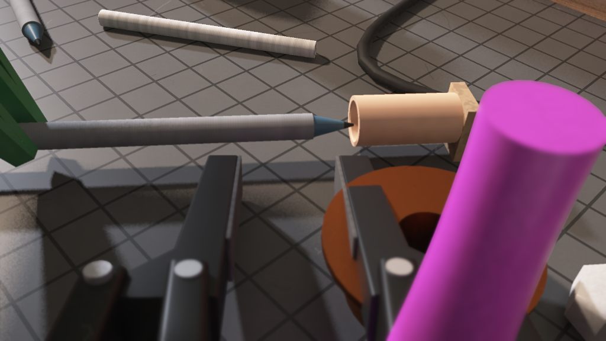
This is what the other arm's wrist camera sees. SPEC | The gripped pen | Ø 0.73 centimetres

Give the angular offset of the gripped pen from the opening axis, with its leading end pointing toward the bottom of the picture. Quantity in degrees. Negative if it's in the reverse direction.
0
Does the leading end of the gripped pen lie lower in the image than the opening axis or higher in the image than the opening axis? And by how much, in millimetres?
lower, 1.0 mm
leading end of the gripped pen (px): [353, 124]
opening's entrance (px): [353, 121]
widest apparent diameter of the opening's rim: 39 px
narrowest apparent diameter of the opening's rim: 9 px
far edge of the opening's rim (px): [349, 121]
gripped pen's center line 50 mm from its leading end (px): [173, 131]
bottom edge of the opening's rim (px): [354, 140]
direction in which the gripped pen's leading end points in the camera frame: [0.99, -0.05, 0.12]
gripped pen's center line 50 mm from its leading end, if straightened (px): [173, 131]
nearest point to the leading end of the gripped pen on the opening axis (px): [353, 121]
